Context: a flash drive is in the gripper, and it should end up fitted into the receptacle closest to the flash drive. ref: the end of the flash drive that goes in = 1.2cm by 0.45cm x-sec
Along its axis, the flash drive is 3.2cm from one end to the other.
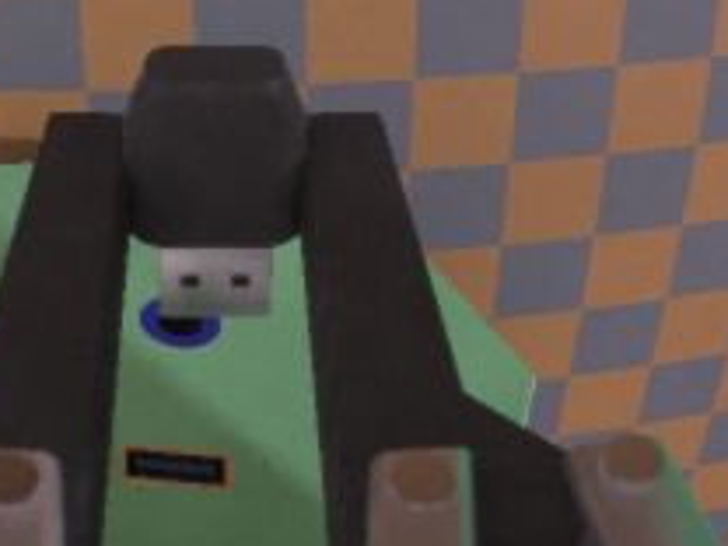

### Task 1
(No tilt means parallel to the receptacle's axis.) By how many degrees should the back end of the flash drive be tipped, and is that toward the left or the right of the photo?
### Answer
7°, toward the right.
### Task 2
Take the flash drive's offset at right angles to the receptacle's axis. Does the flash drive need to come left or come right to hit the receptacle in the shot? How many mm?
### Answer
Left, 0.8 mm
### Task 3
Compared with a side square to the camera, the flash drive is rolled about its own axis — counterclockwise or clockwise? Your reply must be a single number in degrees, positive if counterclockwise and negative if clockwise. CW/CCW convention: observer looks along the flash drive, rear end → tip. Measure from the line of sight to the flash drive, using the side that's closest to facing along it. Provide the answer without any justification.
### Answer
0
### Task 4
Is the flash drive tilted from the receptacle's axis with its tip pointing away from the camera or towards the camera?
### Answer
Away
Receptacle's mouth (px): (176, 467)
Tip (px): (215, 303)
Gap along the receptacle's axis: 28.0 mm
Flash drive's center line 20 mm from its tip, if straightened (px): (243, 152)
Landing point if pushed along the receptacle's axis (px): (182, 470)
